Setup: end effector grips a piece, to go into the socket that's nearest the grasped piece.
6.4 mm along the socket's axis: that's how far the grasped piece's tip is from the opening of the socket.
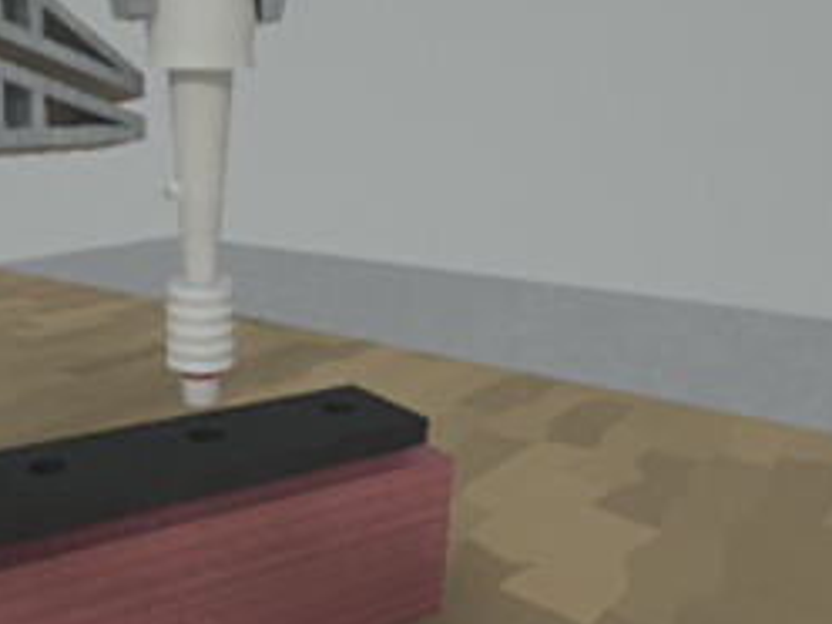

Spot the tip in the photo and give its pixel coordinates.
(200, 399)
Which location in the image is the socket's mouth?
(206, 435)
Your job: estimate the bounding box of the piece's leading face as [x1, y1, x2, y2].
[183, 393, 217, 405]
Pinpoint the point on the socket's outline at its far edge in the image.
(205, 428)
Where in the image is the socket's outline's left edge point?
(186, 435)
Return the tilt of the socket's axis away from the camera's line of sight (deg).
68.7
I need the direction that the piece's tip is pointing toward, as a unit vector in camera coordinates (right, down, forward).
[-0.02, 0.94, 0.35]
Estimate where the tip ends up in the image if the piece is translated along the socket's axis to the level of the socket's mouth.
(201, 432)
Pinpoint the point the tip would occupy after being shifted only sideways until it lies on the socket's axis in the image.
(205, 402)
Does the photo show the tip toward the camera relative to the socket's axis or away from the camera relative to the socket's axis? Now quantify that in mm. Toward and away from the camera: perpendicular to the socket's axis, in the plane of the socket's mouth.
1.6 mm away
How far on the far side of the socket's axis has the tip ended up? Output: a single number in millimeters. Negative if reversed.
1.6
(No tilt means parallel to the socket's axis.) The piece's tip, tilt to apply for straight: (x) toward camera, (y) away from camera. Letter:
x
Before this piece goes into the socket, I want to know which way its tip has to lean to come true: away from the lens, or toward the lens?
Toward the lens
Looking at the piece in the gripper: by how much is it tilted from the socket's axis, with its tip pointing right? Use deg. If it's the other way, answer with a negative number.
-0.9
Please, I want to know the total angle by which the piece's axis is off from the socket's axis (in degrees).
3.4
